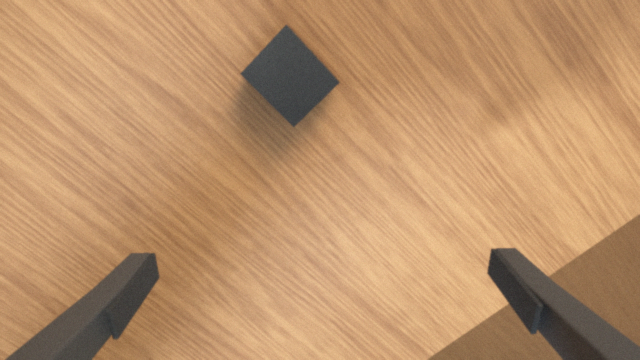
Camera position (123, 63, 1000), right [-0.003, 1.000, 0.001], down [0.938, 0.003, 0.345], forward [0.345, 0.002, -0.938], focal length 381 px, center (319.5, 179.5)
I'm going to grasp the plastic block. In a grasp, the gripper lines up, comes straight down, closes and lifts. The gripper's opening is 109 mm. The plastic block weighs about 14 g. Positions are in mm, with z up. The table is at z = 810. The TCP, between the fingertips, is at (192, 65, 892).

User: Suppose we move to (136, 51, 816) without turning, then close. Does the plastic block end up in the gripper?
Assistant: Yes.

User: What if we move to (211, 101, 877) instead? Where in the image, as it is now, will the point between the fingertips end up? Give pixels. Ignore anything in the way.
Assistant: (416, 285)

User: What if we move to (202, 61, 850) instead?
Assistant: (312, 230)

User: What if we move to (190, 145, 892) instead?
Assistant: (567, 259)

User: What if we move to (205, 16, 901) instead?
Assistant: (170, 314)
